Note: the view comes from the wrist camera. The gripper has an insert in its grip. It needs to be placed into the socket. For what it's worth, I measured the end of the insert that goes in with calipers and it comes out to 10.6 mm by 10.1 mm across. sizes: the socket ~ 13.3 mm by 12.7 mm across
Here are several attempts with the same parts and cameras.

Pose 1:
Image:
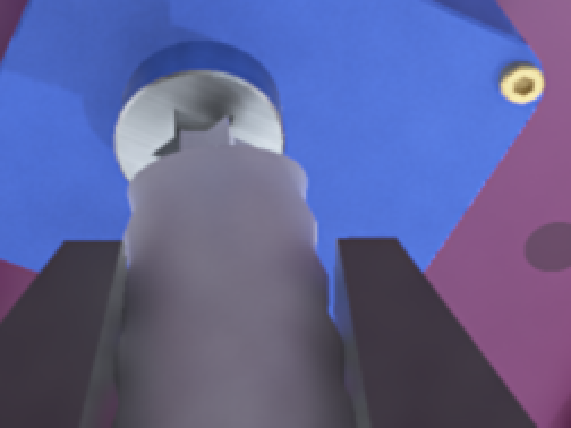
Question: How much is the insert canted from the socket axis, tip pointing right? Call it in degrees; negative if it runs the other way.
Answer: -3.2

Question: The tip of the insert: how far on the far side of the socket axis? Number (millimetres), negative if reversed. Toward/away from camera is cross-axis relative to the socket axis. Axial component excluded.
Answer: -3

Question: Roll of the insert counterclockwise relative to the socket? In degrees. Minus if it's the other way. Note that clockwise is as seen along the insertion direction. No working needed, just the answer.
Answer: 26.9

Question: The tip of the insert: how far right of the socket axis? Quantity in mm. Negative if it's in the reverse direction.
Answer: 2

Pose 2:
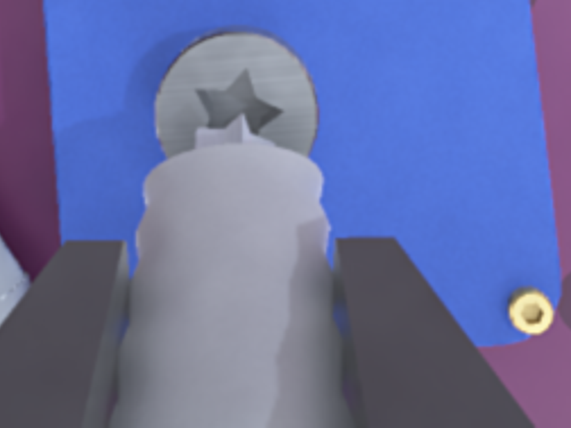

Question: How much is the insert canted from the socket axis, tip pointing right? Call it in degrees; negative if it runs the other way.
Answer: -2.8

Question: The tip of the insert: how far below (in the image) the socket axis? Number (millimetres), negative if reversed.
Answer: 2

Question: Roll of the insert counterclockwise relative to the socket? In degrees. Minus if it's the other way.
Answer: -0.9

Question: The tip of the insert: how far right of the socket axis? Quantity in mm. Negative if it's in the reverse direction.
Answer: 0

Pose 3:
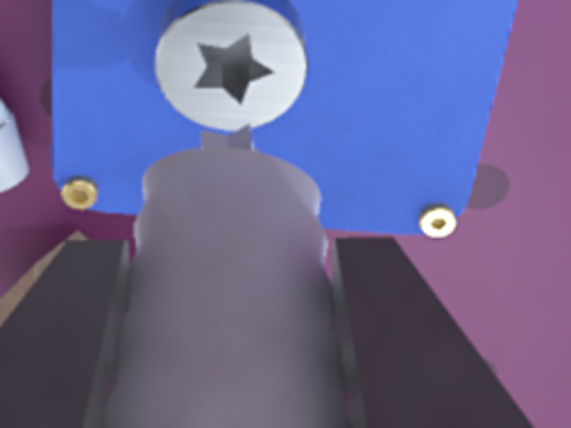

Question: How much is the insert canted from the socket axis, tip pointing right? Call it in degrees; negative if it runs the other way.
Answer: -0.3

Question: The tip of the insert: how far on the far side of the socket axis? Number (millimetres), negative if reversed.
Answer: 1

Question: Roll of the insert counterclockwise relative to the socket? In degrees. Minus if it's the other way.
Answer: -3.1

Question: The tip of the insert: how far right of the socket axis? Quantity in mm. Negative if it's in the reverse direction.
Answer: 0

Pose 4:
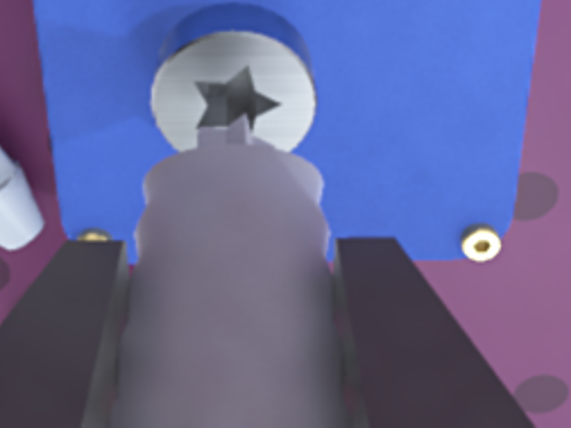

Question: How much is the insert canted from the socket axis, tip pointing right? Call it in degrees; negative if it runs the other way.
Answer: 0.0

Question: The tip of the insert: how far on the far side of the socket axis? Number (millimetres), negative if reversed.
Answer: 0

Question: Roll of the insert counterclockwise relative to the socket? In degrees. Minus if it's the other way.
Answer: 0.0

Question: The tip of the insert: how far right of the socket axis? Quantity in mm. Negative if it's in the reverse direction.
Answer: 0

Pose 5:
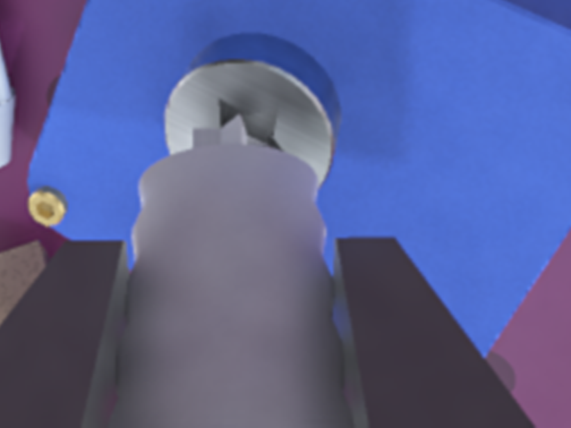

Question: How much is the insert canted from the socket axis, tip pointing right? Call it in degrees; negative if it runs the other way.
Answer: -15.4

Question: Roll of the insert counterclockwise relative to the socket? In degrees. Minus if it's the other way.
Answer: 21.7

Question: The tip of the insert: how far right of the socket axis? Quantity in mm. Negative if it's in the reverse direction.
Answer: -2
